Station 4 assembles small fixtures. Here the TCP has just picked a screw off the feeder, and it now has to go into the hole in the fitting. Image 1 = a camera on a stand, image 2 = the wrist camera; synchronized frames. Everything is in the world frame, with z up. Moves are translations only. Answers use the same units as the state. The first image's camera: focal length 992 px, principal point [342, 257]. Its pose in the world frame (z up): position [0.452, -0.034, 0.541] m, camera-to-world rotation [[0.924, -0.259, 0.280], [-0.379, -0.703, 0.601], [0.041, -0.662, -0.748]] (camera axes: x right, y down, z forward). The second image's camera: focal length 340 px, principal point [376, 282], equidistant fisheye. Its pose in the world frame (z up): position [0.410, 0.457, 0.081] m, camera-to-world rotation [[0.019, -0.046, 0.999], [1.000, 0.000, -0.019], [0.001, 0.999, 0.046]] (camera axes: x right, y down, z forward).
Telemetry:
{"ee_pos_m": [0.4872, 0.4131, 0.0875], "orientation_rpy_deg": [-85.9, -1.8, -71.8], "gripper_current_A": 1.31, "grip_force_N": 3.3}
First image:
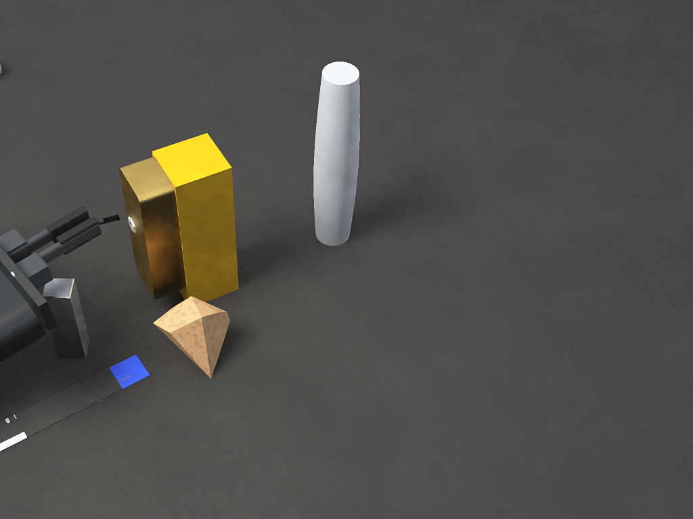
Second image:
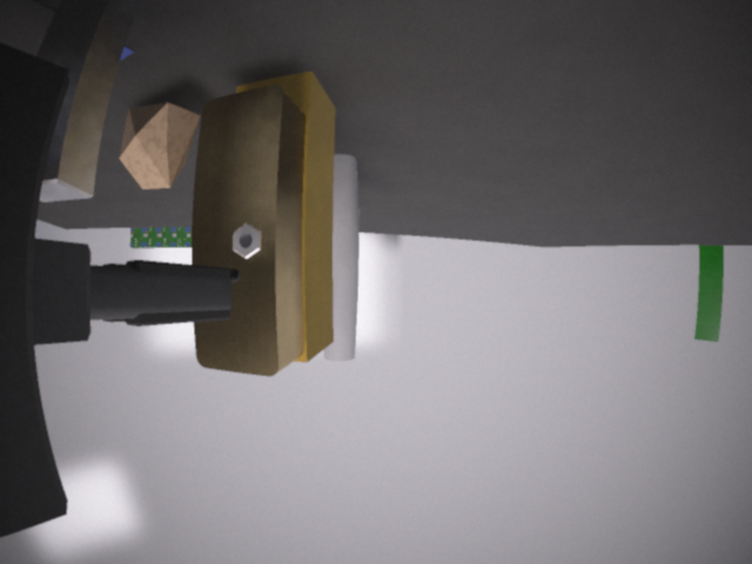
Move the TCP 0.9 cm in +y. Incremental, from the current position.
[0.0000, 0.0090, 0.0000]

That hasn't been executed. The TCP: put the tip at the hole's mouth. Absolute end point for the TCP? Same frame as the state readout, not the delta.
[0.4938, 0.4140, 0.0768]
